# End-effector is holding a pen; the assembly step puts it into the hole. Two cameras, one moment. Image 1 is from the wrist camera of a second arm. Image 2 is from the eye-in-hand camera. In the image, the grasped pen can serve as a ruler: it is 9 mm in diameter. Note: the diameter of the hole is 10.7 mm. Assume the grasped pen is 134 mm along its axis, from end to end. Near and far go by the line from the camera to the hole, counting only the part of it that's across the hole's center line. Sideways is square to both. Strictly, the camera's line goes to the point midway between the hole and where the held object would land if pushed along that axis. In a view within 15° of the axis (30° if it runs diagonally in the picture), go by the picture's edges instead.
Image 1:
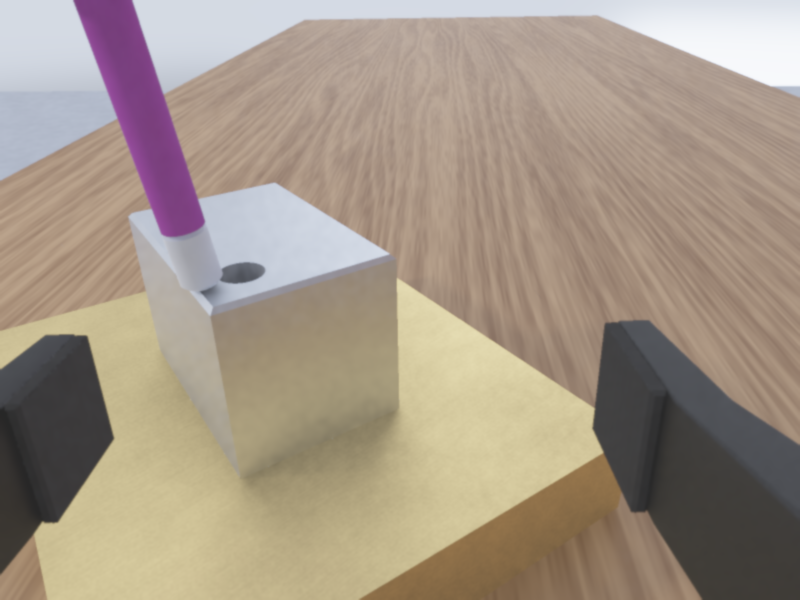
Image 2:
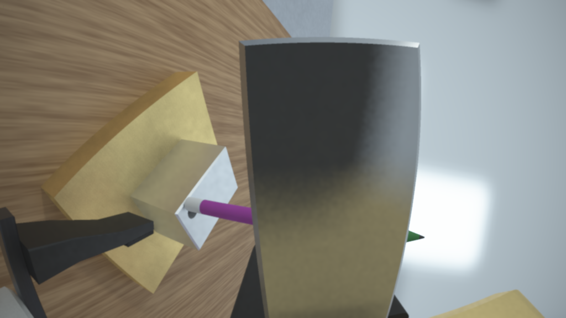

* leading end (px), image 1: (202, 282)
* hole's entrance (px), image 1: (241, 272)
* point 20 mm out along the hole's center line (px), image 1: (228, 186)
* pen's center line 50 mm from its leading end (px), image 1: (115, 35)
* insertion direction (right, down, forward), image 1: [0.02, 0.88, 0.48]
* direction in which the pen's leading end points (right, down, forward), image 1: [0.13, 0.83, 0.54]
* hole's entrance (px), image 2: (192, 211)
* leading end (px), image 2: (188, 203)
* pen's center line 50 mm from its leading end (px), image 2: (257, 217)
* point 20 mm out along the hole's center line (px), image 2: (218, 219)
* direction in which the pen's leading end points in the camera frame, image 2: [-0.92, -0.06, 0.39]
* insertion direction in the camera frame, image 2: [-0.94, -0.16, 0.30]
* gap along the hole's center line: 0.6 mm
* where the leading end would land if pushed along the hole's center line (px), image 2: (187, 203)
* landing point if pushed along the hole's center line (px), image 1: (203, 285)
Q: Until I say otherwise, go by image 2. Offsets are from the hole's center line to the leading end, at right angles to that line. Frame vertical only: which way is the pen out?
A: Toward the top
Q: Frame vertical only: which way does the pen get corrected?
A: Toward the bottom
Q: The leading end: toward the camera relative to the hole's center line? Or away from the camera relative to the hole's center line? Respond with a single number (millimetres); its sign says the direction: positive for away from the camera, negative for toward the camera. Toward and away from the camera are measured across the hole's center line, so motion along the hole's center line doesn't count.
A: -8.2
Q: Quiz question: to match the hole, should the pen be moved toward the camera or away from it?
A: Away from it
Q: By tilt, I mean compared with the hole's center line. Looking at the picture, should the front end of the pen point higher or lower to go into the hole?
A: higher
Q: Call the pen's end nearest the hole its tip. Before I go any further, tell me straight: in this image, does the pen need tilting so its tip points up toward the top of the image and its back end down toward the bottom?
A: Yes
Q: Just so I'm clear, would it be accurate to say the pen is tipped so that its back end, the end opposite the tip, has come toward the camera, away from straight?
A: Yes
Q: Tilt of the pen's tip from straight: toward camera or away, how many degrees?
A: Away, 7°
